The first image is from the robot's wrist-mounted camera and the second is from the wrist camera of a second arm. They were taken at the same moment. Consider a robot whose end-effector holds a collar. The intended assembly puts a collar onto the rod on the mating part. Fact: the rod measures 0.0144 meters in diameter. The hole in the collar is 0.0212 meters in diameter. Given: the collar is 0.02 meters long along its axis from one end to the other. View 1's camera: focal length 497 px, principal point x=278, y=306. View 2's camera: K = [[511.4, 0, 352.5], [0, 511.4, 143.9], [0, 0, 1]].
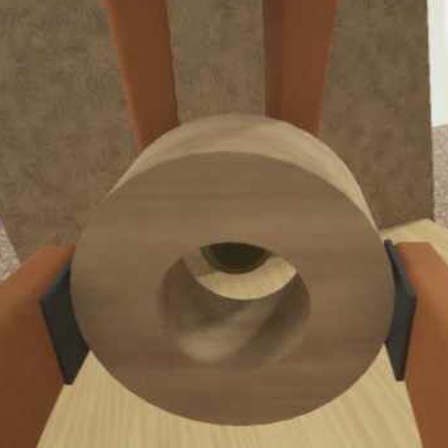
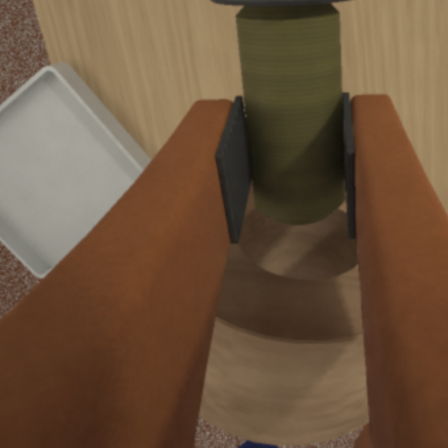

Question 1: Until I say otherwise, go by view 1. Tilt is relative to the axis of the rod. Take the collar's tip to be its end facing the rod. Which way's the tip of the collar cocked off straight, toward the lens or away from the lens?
Toward

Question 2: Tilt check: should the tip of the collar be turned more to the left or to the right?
left
